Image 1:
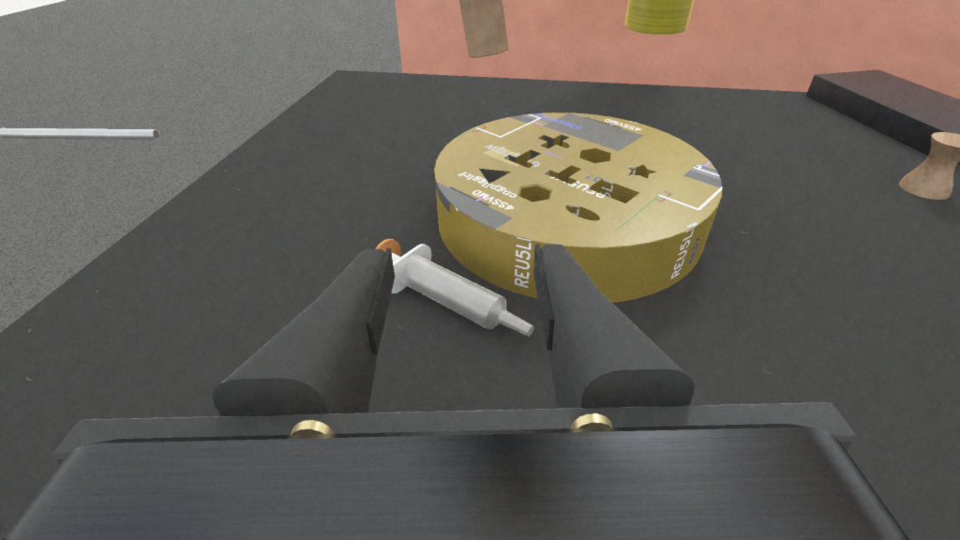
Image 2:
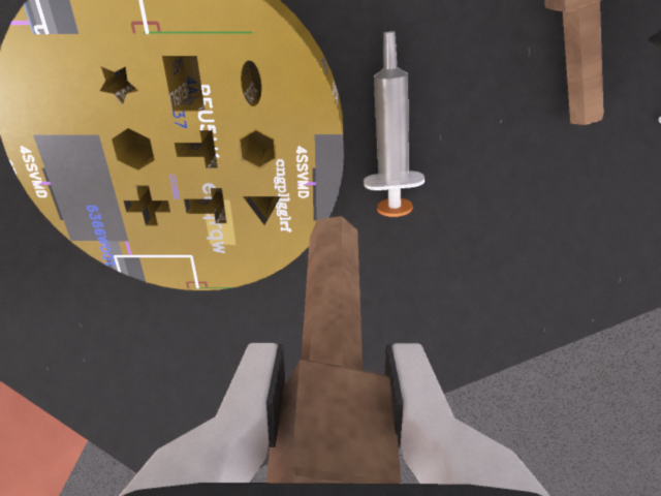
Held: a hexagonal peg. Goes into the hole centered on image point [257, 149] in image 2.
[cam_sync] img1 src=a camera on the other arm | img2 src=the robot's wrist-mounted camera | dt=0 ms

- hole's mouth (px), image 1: (535, 192)
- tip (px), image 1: (488, 53)
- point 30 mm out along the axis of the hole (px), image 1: (539, 133)
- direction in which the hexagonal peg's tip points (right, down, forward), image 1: [0.17, 0.86, 0.49]
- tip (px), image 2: (333, 232)
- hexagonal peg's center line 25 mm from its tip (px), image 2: (332, 298)
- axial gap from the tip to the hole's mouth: 71 mm
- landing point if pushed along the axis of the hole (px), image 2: (334, 151)
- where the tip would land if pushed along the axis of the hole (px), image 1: (488, 219)

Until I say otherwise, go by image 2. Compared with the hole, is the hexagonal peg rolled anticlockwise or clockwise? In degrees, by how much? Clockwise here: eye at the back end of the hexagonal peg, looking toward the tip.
20 deg clockwise

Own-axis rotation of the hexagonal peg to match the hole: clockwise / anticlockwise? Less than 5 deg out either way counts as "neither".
anticlockwise

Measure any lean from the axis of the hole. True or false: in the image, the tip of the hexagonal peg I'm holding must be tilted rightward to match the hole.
True

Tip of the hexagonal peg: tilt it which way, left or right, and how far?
3° to the right

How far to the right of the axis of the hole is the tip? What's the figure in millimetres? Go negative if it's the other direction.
33

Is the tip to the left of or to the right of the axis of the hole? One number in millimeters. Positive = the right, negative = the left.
33

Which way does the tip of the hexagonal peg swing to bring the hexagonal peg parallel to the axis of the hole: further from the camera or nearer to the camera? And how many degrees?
13 deg further

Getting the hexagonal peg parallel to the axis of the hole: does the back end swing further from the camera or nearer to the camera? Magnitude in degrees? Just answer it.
13 deg nearer
